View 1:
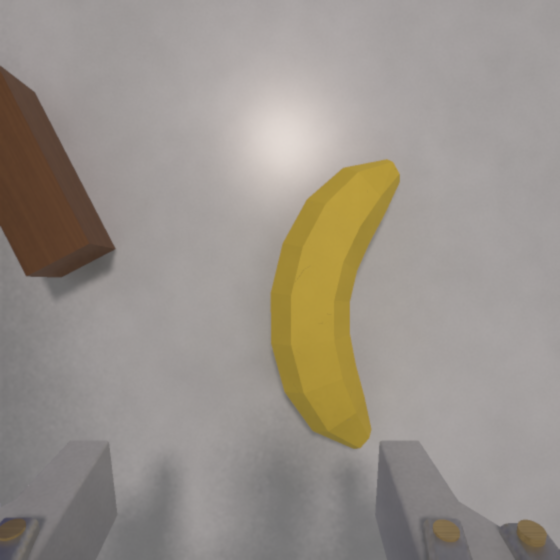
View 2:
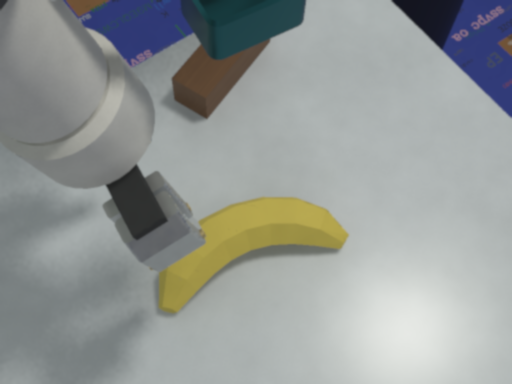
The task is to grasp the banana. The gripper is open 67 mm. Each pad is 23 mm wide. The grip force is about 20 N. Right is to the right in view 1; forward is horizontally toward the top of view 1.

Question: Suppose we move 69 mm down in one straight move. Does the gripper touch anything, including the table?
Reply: Yes

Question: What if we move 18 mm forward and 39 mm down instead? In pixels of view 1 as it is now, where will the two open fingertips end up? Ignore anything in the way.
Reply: [158, 376] and [352, 376]

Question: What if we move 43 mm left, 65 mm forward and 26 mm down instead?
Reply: [10, 234] and [222, 233]

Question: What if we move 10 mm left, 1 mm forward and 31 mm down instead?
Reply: [121, 435] and [327, 435]
